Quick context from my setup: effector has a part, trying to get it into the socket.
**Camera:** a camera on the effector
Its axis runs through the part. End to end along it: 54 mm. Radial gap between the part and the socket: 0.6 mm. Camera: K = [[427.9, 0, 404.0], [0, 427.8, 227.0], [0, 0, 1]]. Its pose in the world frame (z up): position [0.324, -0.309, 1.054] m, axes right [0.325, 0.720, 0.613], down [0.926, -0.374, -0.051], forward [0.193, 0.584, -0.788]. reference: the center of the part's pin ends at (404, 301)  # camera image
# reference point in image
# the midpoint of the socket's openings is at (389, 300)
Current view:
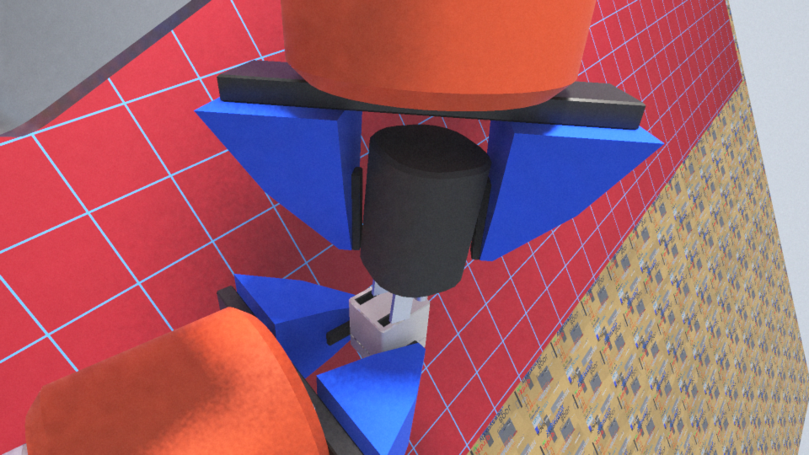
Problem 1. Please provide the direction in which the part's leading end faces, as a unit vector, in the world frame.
[0.83, -0.07, -0.56]
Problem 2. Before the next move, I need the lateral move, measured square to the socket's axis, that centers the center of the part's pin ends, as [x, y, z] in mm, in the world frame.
[-5.3, 3.2, -8.7]
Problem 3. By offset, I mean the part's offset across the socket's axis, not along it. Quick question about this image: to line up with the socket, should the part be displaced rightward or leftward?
It should be displaced leftward.
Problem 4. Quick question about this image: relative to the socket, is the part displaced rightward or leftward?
It's displaced rightward.
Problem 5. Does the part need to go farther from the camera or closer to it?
Farther from the camera, by 9 mm.
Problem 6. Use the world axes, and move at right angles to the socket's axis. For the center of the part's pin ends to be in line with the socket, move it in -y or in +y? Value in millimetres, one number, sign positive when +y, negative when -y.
+3
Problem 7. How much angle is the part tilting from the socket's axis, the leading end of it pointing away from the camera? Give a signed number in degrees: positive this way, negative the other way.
-1
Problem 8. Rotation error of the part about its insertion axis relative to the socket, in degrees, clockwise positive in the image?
+13
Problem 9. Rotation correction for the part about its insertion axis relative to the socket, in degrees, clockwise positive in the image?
-13
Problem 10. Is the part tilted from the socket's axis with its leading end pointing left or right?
Left
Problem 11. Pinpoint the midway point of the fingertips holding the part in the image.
(415, 250)
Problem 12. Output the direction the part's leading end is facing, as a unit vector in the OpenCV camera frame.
[-0.12, 0.82, 0.56]
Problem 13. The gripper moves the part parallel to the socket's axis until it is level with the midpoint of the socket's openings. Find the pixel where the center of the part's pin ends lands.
(403, 321)
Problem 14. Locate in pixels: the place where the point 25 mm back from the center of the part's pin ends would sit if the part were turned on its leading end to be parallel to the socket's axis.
(408, 239)
